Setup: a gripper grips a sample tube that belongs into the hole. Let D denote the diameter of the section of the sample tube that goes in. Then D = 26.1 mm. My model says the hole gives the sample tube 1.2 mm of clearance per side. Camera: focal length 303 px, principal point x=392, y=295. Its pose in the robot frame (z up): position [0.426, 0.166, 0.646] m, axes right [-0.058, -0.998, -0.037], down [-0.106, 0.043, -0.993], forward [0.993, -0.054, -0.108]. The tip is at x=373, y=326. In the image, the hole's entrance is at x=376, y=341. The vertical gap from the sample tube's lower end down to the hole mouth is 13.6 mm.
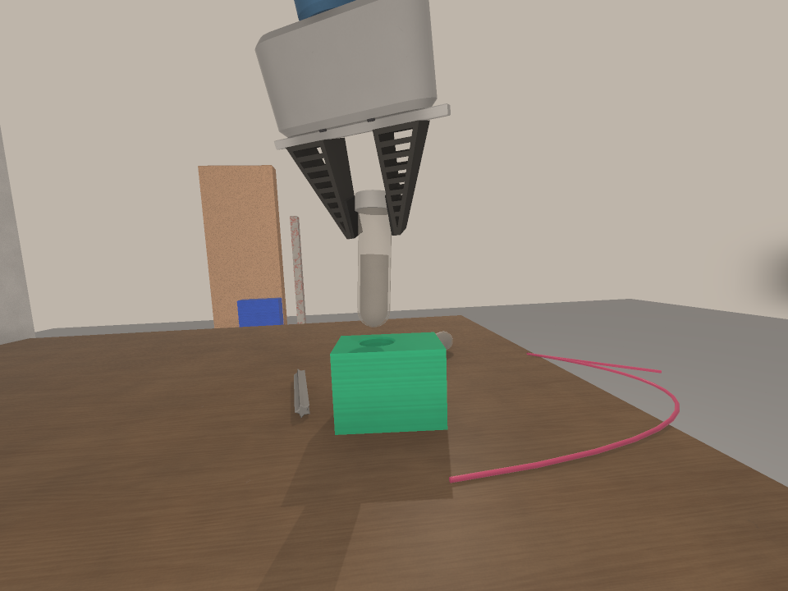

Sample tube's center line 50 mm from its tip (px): x=374, y=263
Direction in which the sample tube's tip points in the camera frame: [-0.02, 1.00, 0.07]
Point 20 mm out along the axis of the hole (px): x=375, y=317
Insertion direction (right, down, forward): [0.04, 0.99, 0.11]
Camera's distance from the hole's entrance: 25.3 cm
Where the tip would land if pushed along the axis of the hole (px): x=374, y=343
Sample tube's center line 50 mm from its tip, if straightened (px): x=370, y=263

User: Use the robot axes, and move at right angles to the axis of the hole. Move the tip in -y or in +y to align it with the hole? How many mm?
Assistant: -y, 1.8 mm

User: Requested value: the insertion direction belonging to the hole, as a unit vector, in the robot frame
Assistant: [0.00, 0.00, -1.00]

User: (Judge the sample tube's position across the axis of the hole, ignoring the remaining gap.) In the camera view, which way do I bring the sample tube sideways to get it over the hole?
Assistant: To the right

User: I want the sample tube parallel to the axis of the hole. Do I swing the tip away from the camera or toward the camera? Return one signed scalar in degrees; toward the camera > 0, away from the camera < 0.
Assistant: -2

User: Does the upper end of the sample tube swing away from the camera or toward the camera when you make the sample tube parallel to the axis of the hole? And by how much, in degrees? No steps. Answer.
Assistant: Toward, 2°

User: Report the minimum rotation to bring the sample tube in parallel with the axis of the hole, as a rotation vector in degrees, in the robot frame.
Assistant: [-3, -2, 0]

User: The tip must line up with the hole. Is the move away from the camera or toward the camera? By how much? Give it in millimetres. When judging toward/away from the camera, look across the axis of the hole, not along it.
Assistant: Can't tell exactly from this view: somewhere between 3.0 mm toward and 11.0 mm away. I'd look again from closer, or from another side.

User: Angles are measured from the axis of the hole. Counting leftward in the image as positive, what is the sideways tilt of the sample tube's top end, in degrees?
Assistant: -3°
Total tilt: 4°
